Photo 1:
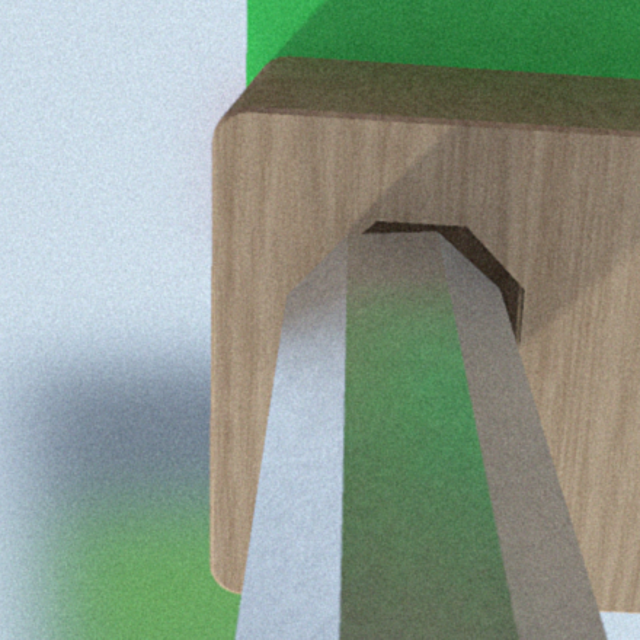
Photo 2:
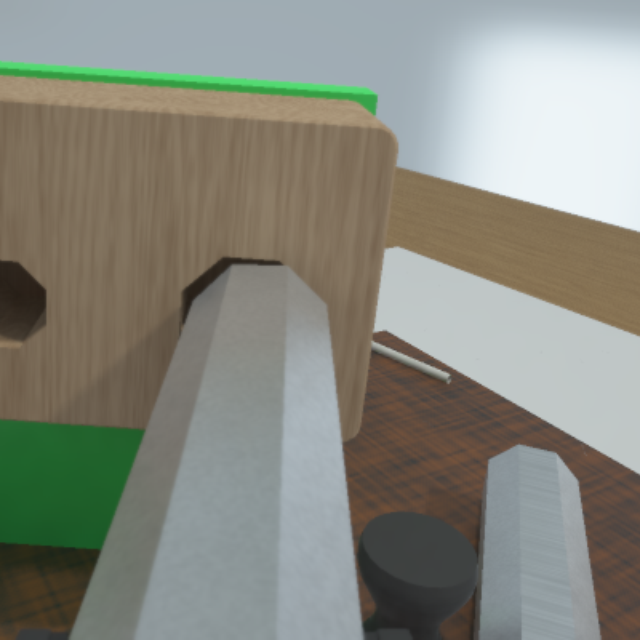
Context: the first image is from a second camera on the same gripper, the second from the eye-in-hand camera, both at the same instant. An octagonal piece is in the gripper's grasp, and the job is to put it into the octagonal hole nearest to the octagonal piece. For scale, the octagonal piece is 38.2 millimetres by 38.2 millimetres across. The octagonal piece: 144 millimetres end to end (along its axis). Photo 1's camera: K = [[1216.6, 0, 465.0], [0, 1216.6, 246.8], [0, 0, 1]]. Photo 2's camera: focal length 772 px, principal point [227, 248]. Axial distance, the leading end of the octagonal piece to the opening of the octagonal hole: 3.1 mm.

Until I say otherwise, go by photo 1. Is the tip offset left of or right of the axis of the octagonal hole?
left
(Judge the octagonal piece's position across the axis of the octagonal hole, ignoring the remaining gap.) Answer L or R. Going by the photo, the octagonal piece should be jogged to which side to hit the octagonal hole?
R
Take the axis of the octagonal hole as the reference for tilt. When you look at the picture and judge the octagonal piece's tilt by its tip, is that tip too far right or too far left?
The tip is too far left.
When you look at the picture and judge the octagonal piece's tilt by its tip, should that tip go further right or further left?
The tip should go further right.
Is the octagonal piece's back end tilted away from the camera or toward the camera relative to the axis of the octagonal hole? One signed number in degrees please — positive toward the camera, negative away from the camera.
-1
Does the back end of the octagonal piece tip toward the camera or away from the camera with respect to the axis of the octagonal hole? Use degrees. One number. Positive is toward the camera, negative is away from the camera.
-1
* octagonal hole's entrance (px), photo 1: [415, 324]
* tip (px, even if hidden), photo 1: [394, 330]
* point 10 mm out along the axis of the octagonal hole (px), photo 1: [414, 345]
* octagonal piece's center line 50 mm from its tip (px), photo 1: [404, 465]
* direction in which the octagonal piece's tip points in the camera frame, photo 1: [-0.08, -0.33, 0.94]
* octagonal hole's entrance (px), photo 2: [246, 321]
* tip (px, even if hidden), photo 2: [259, 326]
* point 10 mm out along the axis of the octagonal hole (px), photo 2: [246, 335]
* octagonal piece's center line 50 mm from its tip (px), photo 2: [249, 409]
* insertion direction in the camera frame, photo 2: [0.02, -0.30, 0.95]
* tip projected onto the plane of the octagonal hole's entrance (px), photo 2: [259, 322]
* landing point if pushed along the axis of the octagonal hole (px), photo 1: [395, 324]
